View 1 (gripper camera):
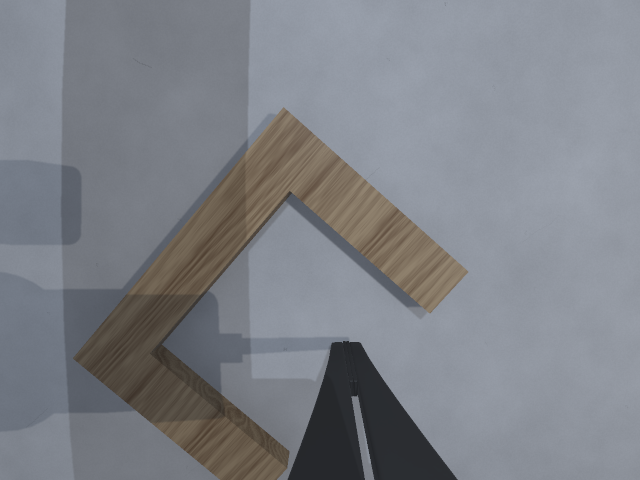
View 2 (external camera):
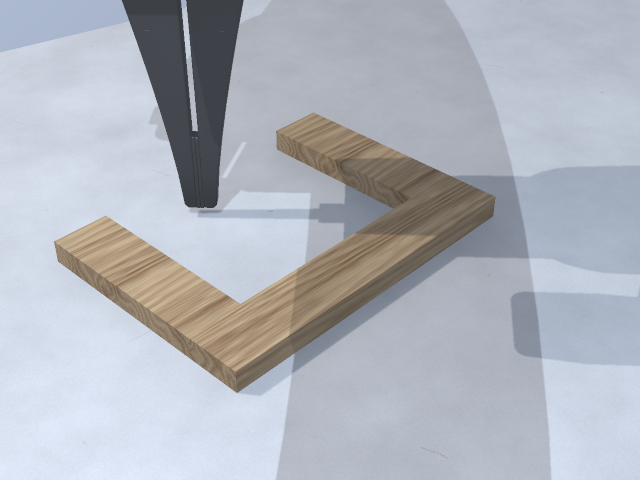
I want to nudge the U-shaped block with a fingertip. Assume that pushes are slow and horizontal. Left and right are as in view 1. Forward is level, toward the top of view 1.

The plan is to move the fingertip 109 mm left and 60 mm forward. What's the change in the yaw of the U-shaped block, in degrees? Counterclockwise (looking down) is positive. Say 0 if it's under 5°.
0
